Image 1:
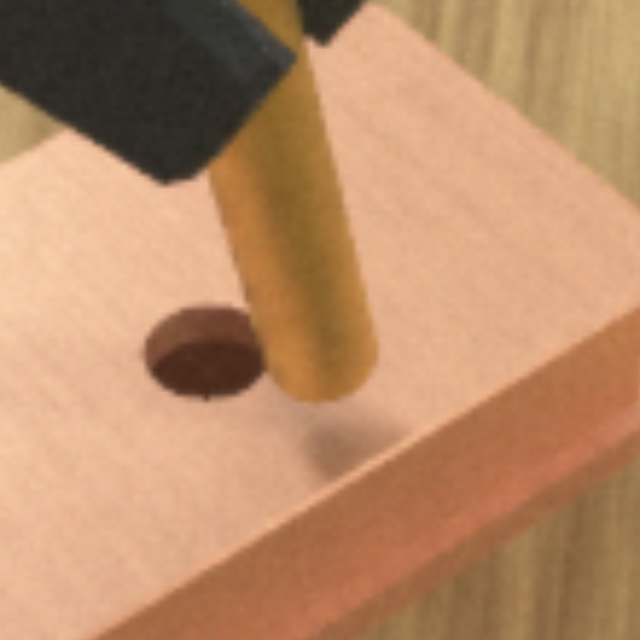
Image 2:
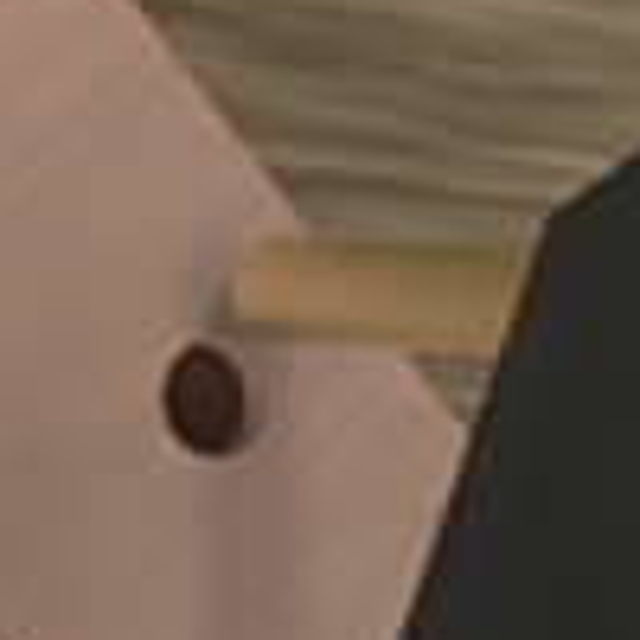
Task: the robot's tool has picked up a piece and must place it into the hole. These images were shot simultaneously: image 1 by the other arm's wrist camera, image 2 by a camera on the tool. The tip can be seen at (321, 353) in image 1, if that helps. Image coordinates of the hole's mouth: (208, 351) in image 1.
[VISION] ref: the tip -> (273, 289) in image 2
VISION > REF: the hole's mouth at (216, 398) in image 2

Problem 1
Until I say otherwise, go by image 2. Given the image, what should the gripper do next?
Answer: Swing the piece's rear end 8.0 deg toward the top of the picture and 11.2 deg toward the viewer, pivoting on its tip. Shift the piece 0.77 cm toward the bottom of the picture and 0.41 cm toward the viewer. Then slide it straight in.
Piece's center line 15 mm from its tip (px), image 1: (289, 234)
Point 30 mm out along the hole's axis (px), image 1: (188, 28)
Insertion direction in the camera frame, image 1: [0.05, 0.69, 0.72]
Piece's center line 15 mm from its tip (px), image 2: (411, 297)
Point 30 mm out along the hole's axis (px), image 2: (429, 377)
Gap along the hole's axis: 0.36 cm
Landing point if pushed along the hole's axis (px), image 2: (250, 292)
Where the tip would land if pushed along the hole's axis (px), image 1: (322, 388)
